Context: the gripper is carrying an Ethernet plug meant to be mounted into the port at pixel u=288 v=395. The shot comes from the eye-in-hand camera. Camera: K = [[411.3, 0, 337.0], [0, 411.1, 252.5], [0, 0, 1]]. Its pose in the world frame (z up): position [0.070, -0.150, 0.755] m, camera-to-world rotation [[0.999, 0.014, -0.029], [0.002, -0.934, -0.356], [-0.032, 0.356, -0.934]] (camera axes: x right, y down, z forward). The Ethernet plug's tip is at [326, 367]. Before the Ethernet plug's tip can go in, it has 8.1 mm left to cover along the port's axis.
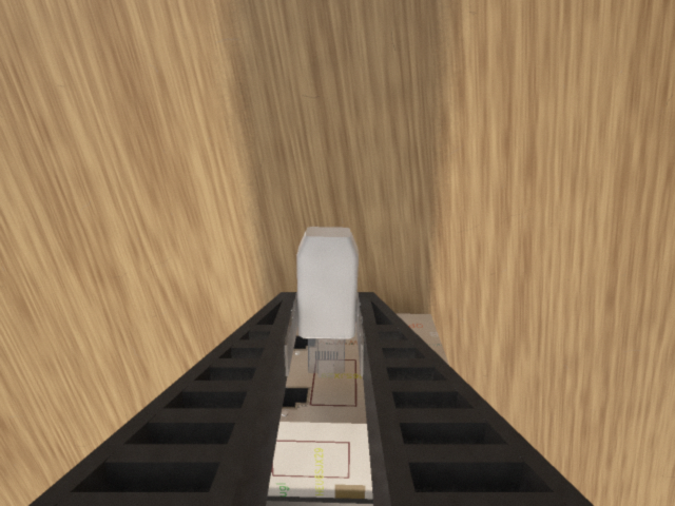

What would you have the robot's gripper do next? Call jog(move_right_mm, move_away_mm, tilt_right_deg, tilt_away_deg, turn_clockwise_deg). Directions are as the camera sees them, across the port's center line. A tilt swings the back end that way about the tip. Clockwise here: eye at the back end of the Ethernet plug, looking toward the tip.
jog(-12.5, -2.8, -1, 2, 2)
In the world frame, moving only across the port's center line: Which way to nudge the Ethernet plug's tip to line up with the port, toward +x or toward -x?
-x
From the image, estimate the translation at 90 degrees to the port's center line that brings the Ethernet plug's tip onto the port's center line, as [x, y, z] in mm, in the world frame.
[-12.1, 0.0, 4.3]
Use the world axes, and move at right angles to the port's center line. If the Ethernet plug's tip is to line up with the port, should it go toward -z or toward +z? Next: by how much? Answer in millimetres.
4 mm +z
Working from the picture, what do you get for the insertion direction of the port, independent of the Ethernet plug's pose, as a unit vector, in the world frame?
[0.00, -1.00, 0.00]
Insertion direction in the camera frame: [0.00, 0.93, 0.36]
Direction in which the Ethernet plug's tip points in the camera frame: [-0.02, 0.92, 0.39]
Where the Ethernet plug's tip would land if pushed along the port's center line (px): [326, 387]
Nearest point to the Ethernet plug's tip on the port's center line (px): [287, 374]
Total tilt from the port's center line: 2°
